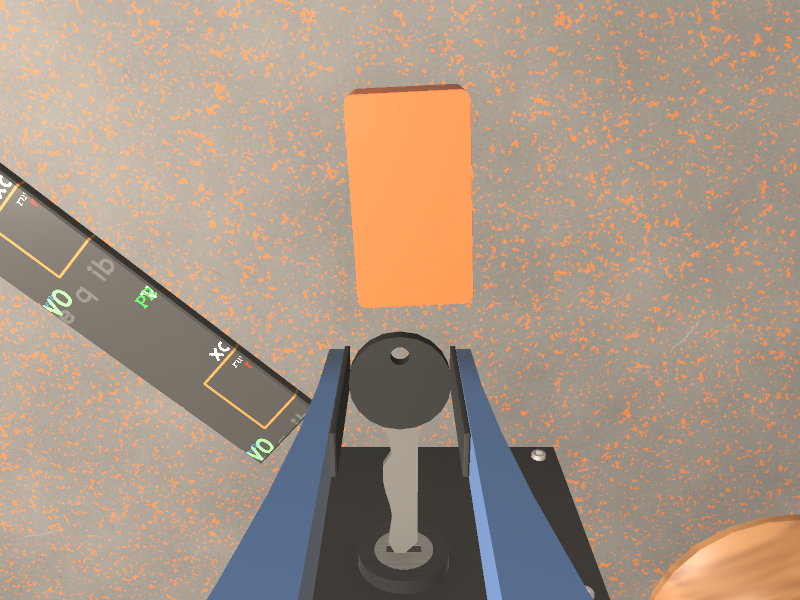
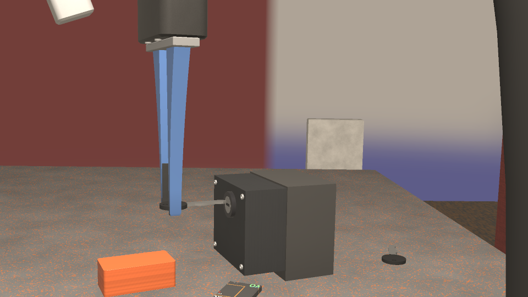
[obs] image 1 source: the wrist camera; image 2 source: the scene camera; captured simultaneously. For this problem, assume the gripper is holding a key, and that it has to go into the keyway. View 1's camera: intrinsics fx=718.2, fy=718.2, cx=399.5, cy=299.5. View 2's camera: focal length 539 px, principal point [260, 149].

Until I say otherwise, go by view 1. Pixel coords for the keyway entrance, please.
[403, 548]

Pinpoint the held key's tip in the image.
[399, 550]

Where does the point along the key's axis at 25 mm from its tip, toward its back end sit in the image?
[399, 456]

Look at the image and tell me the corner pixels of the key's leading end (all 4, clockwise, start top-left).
[394, 547], [405, 547], [405, 552], [394, 552]

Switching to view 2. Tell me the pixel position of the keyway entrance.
[227, 204]

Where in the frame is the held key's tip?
[225, 201]

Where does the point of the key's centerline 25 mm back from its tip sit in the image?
[196, 203]

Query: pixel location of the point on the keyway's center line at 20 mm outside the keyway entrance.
[204, 206]

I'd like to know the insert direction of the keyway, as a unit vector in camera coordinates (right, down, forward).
[0.92, -0.03, 0.39]

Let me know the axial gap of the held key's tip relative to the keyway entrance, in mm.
2.0

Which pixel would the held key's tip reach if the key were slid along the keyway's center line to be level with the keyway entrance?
[228, 201]

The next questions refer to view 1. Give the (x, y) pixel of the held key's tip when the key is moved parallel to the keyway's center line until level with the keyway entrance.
[399, 557]

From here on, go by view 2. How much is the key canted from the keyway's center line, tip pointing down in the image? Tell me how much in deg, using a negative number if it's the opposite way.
0

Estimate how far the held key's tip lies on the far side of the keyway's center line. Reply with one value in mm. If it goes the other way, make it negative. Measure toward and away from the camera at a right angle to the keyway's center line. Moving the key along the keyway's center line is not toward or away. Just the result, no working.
-1.5

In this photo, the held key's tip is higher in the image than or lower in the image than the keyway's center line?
higher

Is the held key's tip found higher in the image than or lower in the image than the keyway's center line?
higher
